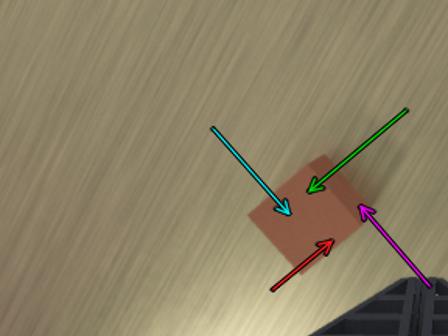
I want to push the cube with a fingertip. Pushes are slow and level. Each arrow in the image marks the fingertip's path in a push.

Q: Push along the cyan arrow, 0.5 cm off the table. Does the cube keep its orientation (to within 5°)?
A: No.
